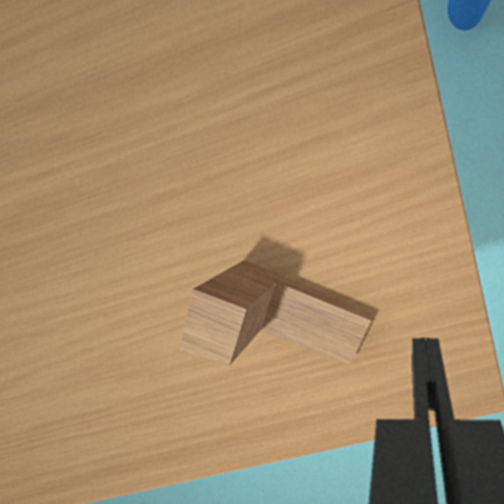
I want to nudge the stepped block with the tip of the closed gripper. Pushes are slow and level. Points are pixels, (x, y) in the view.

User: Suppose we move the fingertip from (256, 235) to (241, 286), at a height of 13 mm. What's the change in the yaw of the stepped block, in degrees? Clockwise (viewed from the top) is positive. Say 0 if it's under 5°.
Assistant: -28
